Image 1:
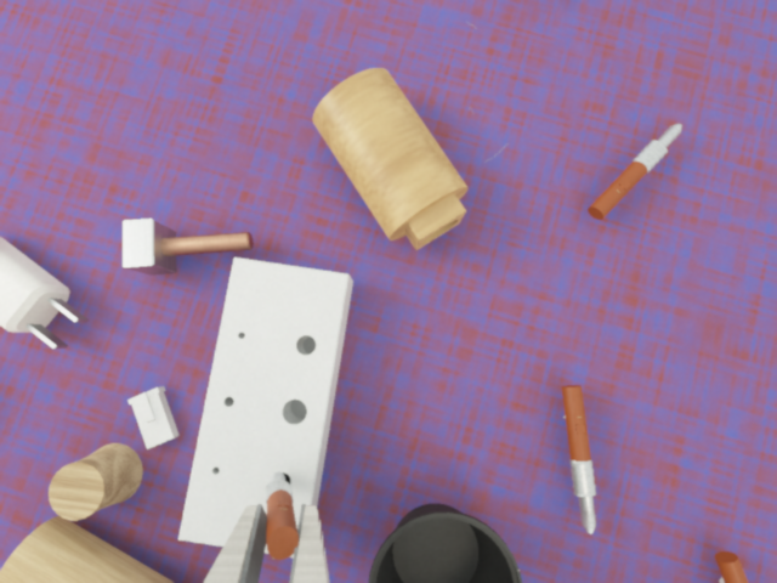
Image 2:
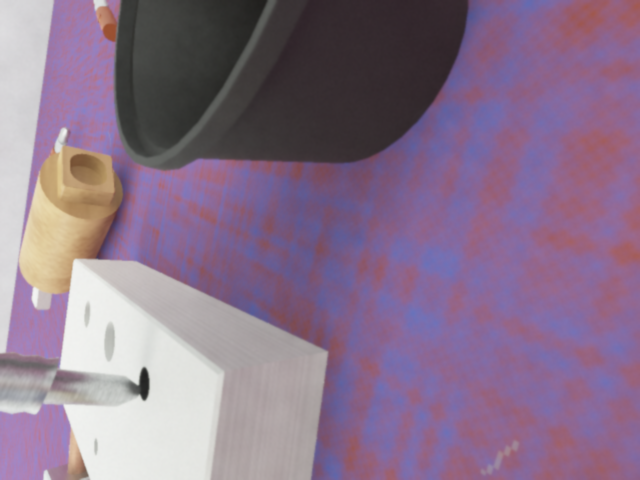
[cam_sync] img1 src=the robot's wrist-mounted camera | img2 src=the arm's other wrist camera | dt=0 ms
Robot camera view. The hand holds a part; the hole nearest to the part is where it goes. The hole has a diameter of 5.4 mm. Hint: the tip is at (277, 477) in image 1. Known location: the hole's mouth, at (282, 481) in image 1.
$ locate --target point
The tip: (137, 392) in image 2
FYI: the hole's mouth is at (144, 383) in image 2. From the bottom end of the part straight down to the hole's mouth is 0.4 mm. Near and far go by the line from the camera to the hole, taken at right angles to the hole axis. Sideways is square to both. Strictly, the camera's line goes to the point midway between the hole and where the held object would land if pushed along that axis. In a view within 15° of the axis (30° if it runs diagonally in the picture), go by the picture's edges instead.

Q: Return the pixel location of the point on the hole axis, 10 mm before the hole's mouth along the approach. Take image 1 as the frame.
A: (275, 490)

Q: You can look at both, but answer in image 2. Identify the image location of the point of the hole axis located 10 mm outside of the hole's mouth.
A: (76, 396)

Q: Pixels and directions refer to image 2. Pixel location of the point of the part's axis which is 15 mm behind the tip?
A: (37, 384)

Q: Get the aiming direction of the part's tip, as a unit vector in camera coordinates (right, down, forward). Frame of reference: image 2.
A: [0.69, 0.36, 0.63]

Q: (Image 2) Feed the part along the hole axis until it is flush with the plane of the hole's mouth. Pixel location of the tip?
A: (140, 391)

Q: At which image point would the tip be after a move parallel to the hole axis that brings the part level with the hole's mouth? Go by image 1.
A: (277, 476)

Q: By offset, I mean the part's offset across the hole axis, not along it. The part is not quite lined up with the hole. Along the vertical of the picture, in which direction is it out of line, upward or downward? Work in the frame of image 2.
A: Downward

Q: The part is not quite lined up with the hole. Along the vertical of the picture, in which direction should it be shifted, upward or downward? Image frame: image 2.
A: Upward

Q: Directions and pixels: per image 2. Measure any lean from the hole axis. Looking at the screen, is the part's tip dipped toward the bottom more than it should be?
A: Yes

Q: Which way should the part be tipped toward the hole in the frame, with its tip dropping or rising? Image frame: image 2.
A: rising

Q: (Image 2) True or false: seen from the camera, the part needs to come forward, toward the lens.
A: True

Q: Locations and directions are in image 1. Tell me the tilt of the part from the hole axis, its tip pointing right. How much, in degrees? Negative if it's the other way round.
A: -16

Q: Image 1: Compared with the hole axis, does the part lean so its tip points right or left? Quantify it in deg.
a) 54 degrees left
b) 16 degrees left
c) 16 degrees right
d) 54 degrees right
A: b
